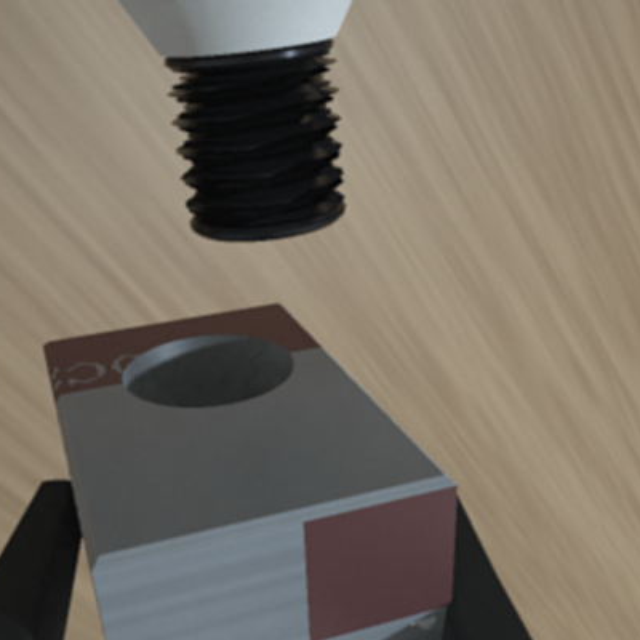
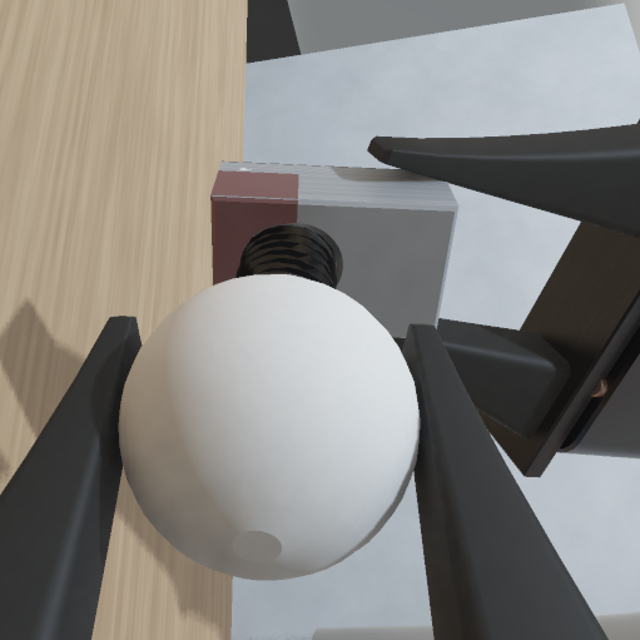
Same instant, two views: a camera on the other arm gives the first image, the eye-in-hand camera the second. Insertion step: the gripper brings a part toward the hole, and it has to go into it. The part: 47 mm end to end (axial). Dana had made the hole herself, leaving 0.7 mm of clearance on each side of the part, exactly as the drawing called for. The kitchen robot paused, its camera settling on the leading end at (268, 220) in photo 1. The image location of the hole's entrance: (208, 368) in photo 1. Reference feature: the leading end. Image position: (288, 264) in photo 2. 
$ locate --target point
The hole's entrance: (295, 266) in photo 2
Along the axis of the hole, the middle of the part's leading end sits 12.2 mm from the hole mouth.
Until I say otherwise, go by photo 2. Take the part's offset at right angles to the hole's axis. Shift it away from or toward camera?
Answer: Away
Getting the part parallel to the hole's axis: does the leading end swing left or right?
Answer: left
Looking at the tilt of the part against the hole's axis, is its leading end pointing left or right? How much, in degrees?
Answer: right, 2°
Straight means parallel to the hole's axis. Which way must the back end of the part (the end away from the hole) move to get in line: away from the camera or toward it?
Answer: Toward it
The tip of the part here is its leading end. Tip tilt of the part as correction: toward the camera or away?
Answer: As correction, the tip should be tilted 2° away from the camera.
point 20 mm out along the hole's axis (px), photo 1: (184, 137)
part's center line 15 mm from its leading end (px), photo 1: (246, 30)
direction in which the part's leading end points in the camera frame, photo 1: [0.10, 0.88, 0.47]
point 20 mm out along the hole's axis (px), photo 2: (293, 334)
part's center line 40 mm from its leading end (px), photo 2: (263, 482)
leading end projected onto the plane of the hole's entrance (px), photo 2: (290, 228)
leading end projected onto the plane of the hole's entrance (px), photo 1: (276, 350)
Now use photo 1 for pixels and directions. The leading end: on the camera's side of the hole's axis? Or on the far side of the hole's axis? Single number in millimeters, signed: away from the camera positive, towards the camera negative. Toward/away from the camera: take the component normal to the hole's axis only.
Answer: +3
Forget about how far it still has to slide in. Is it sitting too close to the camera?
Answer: No
